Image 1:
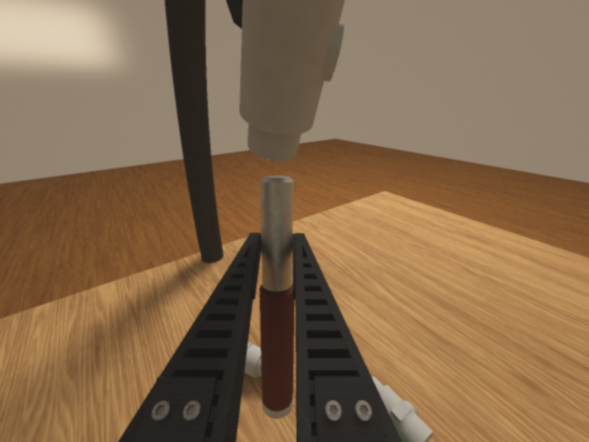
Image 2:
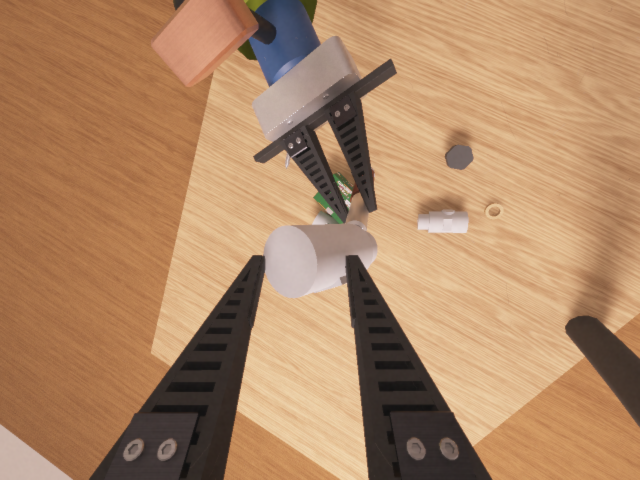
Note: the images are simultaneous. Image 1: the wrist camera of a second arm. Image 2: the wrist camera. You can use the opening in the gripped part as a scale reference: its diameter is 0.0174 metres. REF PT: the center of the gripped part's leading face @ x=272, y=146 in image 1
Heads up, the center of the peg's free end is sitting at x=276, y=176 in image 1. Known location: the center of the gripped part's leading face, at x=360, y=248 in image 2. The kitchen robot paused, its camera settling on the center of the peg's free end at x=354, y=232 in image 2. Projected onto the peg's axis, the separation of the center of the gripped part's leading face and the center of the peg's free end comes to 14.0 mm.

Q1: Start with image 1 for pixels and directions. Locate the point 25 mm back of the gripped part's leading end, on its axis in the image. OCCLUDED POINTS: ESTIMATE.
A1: x=280, y=94
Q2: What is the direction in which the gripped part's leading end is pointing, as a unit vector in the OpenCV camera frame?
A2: [-0.19, 0.67, 0.72]
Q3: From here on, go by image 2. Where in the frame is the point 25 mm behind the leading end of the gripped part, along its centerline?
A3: x=340, y=252
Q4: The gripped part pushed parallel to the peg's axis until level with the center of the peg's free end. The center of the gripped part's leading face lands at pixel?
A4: x=361, y=237
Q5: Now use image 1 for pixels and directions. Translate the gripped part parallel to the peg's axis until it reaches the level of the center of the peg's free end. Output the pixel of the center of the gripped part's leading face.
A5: x=272, y=175
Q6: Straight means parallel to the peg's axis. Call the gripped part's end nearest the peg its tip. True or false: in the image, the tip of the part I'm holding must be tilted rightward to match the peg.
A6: True
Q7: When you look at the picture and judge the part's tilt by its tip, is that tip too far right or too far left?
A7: The tip is too far left.
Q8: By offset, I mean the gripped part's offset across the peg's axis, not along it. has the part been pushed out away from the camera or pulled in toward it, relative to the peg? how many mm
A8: pushed out away from the camera, 6.3 mm
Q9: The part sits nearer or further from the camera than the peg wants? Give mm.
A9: Further, 6.3 mm.
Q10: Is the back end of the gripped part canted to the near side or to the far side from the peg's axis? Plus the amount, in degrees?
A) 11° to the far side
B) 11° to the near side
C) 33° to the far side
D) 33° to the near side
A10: D
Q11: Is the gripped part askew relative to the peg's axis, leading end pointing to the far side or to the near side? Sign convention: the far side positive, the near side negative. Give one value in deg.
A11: 33
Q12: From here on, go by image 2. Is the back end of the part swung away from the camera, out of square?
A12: No
